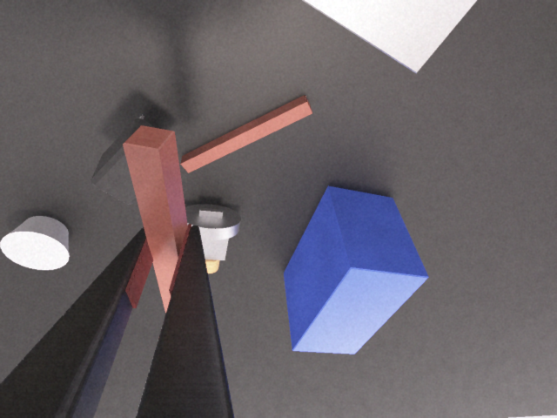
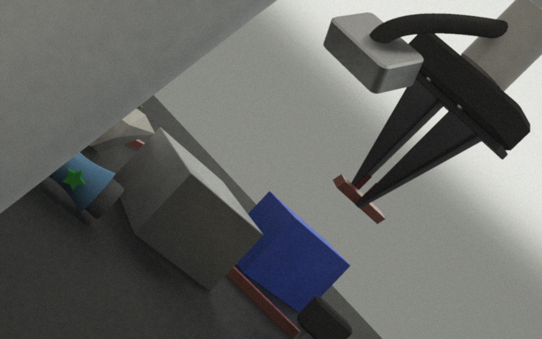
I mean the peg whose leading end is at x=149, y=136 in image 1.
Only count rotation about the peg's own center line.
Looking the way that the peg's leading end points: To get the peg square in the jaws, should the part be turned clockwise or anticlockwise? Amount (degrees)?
clockwise, 12 degrees

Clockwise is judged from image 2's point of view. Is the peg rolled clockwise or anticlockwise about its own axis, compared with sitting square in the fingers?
clockwise
